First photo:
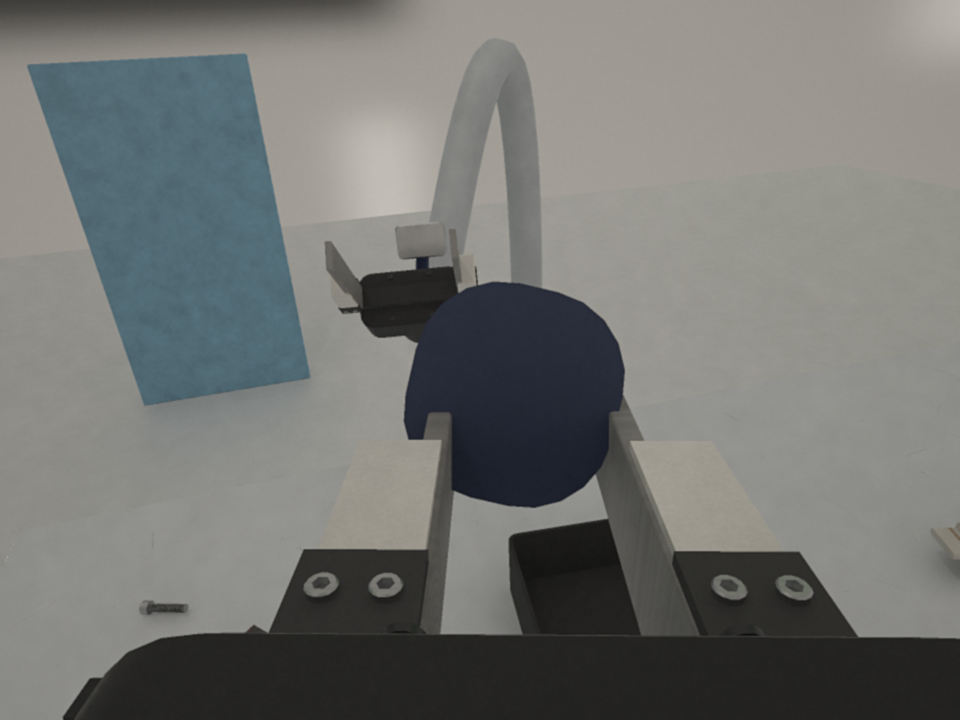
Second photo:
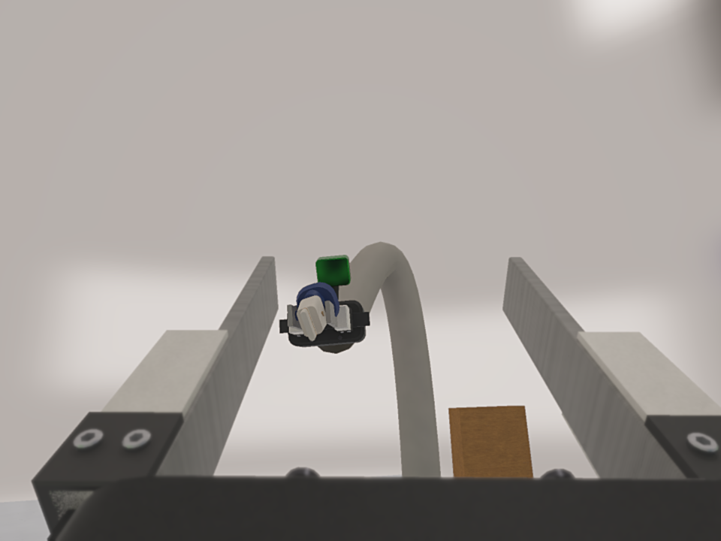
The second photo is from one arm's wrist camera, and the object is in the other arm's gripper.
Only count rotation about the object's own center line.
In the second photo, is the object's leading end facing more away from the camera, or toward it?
toward
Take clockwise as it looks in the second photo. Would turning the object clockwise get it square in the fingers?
yes
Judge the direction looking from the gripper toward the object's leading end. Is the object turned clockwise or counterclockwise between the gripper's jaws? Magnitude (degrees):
clockwise, 13 degrees
